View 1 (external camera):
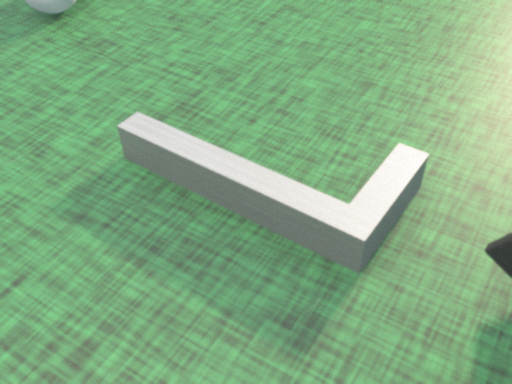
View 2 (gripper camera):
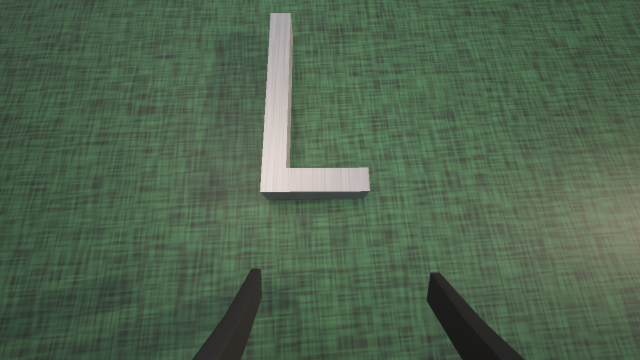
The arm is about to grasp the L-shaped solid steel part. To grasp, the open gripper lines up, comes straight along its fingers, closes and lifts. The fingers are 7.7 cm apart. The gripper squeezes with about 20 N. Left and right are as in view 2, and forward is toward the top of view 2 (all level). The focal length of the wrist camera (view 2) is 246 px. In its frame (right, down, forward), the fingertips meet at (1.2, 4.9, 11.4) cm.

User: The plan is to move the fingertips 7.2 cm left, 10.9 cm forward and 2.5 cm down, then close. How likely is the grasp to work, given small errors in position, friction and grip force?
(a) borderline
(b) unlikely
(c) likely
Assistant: a

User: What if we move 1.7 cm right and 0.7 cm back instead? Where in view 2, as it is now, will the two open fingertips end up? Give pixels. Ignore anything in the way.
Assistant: (297, 301) and (466, 304)

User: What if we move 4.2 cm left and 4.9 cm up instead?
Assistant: (65, 306) and (355, 311)

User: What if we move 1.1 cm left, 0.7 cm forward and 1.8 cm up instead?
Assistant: (226, 269) and (418, 273)
